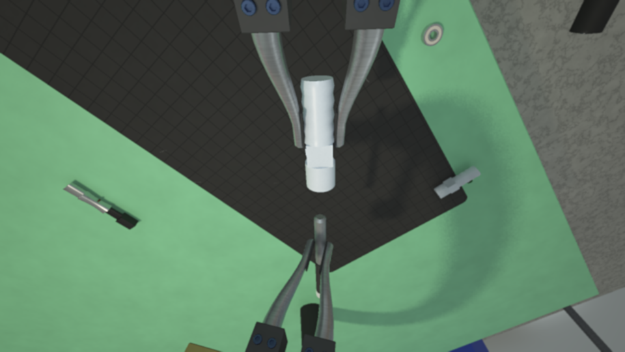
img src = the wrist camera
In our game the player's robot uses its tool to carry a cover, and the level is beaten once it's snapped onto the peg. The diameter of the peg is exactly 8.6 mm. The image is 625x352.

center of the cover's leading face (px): (320, 184)
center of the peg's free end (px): (320, 216)
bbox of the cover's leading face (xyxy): [306, 176, 335, 192]
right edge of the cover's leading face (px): (335, 183)
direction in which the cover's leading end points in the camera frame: [0.05, 0.86, 0.51]
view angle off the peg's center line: 42°
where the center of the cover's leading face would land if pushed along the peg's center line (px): (321, 215)
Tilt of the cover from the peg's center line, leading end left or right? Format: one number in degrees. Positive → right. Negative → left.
1
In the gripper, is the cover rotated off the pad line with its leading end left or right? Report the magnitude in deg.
right, 1°
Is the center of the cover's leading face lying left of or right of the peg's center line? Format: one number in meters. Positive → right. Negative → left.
0.0009
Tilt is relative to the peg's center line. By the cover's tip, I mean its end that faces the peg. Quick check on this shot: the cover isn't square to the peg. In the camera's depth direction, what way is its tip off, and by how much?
Toward the camera, 7°
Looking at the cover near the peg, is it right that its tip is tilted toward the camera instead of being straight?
Yes
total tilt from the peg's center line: 7°
